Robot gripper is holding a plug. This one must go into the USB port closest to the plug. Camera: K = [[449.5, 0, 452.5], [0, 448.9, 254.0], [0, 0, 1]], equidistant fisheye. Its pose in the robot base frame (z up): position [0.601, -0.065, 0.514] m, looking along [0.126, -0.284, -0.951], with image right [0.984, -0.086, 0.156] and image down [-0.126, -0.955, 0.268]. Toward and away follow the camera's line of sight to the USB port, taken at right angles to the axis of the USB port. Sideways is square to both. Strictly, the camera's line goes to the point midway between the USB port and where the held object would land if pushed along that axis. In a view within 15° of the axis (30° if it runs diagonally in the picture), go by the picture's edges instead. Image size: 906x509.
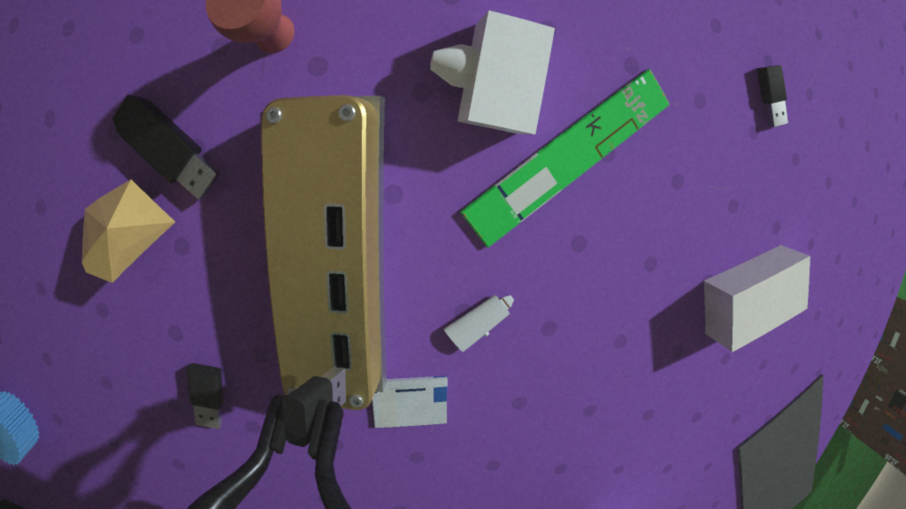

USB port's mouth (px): [341, 351]
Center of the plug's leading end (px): [339, 384]
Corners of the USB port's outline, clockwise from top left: [332, 334], [347, 335], [349, 368], [335, 367]
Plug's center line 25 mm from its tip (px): [302, 416]
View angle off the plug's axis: 34.9°
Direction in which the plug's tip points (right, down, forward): [0.20, -0.11, 0.97]
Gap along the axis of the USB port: 9 mm
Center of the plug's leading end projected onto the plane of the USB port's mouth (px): [346, 370]
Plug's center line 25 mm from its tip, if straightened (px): [316, 429]
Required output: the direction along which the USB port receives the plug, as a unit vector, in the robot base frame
[0.21, -0.02, -0.98]
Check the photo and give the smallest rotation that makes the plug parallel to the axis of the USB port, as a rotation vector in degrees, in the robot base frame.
[9, 8, 2]
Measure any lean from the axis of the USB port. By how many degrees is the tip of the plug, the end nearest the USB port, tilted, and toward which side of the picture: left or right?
12.0° to the right
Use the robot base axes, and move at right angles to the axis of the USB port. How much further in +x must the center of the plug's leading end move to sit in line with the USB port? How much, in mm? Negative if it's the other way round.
-1
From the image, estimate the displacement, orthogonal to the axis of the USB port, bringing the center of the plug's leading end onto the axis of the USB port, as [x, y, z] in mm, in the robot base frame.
[-0.6, 7.4, -0.3]
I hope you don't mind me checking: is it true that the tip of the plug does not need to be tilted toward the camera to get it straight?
No
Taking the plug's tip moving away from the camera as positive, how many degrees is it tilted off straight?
3.0°
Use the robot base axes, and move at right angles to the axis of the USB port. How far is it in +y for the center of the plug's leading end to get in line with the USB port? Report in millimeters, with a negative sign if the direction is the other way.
7
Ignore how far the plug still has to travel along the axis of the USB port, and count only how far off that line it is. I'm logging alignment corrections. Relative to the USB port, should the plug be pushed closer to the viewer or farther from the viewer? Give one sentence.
It should be pushed closer to the viewer.
